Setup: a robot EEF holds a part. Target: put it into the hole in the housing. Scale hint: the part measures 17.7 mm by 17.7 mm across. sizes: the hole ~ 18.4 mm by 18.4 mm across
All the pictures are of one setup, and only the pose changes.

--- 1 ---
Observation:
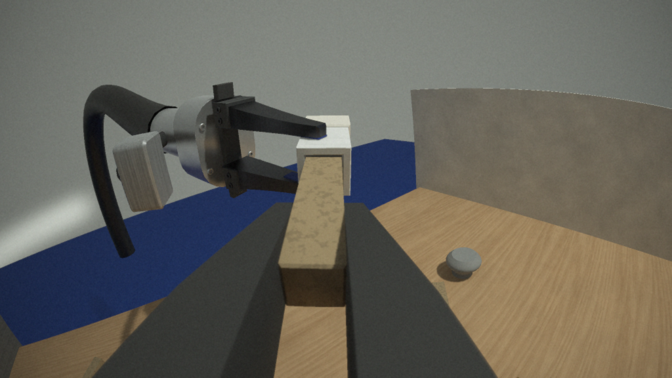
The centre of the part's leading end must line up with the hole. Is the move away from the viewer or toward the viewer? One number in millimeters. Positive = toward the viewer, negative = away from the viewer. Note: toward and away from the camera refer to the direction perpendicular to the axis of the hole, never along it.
0.0

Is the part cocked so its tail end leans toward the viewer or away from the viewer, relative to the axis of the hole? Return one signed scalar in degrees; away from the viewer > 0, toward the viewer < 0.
0

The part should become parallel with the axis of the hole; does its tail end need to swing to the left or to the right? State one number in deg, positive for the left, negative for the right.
0

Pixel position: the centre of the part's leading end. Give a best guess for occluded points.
(324, 172)

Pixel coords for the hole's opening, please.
(324, 172)

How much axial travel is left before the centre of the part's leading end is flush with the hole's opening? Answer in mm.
0.1 mm

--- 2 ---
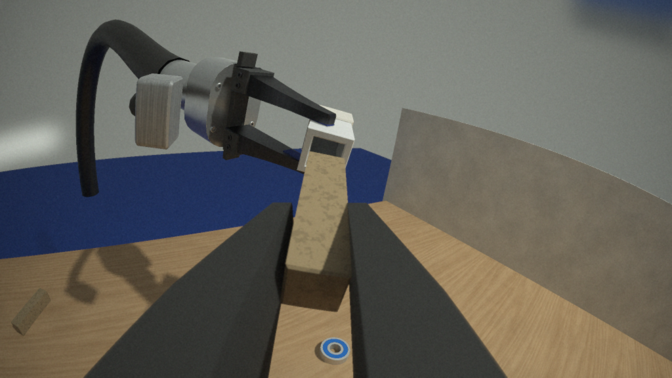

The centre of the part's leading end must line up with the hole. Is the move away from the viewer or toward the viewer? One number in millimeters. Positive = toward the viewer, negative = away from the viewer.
+0.2

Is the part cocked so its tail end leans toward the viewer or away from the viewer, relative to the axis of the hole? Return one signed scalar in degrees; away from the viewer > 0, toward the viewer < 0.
+2

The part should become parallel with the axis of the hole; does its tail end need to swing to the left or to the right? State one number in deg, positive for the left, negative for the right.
0

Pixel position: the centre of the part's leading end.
(323, 169)

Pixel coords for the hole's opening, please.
(325, 155)

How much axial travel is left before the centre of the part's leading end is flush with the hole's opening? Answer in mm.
20.5 mm

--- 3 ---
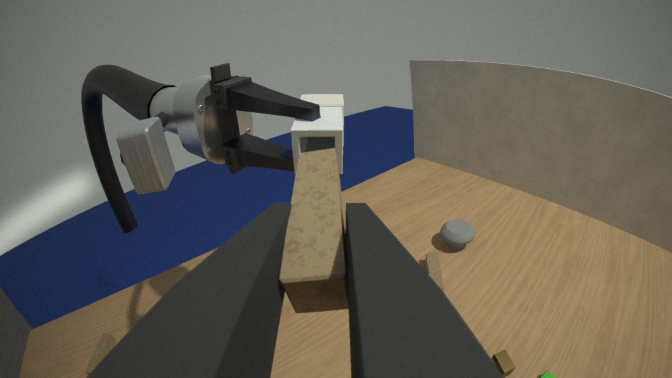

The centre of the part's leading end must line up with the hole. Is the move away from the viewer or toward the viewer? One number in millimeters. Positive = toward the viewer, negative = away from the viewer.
+0.5

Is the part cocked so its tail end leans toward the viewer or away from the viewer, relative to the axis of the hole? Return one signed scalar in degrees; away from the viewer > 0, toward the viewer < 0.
-1

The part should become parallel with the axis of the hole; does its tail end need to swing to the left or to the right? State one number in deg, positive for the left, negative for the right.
+2

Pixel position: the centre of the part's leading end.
(320, 165)

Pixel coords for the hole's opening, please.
(317, 152)

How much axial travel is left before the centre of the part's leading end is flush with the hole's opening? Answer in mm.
12.3 mm

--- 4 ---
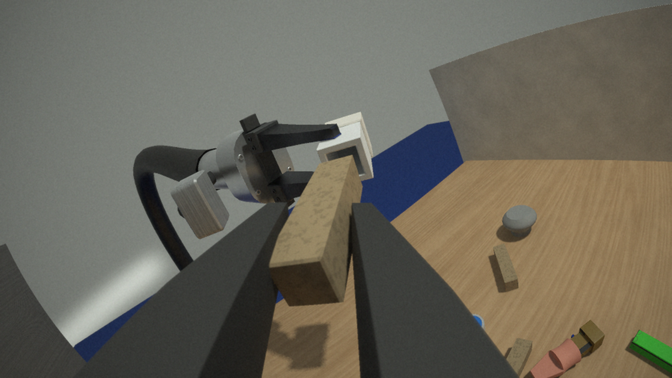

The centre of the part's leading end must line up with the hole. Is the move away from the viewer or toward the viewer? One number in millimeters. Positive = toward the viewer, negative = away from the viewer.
-4.2

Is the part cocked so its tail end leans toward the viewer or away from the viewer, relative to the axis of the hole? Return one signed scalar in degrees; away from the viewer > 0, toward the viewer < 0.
0

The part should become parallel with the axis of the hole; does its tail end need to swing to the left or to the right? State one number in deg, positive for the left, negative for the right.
-5

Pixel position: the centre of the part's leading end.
(341, 174)

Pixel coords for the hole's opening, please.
(345, 164)

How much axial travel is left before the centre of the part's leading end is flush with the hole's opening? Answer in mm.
25.0 mm

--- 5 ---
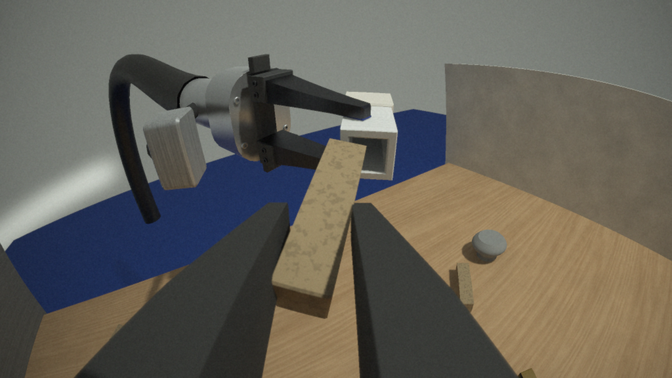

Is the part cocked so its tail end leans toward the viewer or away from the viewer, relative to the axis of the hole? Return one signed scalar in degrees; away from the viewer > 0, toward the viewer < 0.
+7

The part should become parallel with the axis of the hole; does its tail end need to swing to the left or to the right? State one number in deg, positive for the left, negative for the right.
-6

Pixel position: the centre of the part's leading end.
(345, 156)

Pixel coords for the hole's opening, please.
(367, 155)

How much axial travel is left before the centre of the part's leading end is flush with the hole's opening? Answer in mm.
1.9 mm

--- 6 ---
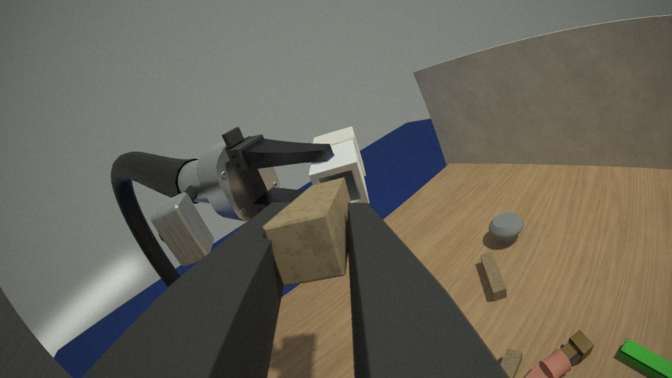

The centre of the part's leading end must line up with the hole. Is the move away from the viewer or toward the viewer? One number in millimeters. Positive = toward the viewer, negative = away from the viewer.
-0.5

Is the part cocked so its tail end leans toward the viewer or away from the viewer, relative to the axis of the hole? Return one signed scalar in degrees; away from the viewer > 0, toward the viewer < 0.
-19

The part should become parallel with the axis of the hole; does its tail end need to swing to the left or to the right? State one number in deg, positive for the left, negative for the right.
-5

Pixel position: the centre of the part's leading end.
(332, 197)

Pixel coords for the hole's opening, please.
(339, 189)

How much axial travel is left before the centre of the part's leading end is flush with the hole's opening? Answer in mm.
9.6 mm

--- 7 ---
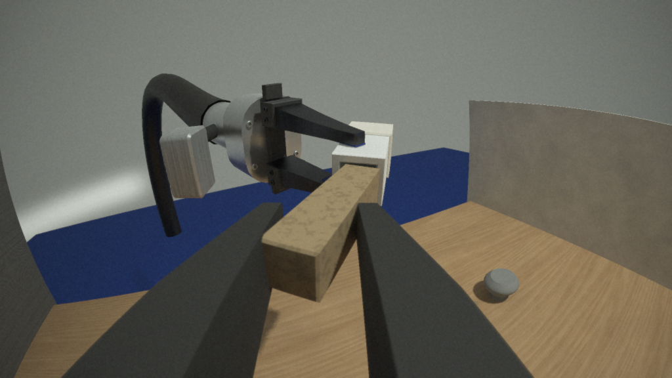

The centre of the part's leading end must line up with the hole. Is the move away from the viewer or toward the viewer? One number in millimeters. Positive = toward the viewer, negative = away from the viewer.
-0.7

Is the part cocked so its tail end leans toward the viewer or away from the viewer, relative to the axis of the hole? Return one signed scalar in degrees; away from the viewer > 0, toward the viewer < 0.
-4

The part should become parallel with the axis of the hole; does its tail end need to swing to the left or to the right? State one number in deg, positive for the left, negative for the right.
-8

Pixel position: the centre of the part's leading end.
(361, 182)

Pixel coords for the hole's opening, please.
(357, 180)

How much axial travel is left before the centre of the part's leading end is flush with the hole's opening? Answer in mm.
1.9 mm

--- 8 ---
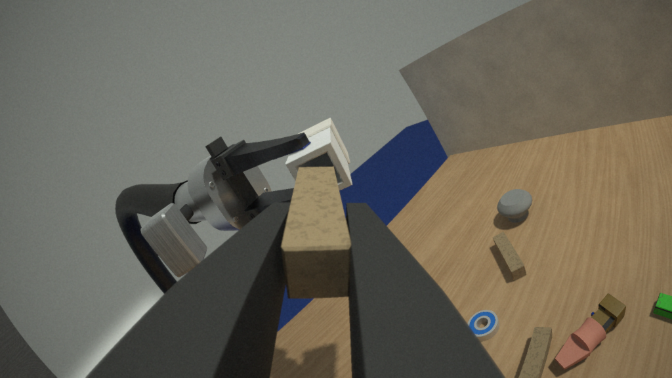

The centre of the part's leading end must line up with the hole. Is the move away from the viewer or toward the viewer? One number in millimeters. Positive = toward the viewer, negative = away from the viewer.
+1.8

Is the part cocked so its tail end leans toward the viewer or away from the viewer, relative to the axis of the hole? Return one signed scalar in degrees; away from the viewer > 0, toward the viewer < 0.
-4

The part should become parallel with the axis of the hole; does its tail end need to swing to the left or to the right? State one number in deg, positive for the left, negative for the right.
+2

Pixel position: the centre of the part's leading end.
(316, 182)

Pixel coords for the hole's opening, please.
(319, 174)

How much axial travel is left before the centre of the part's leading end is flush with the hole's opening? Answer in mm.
7.6 mm
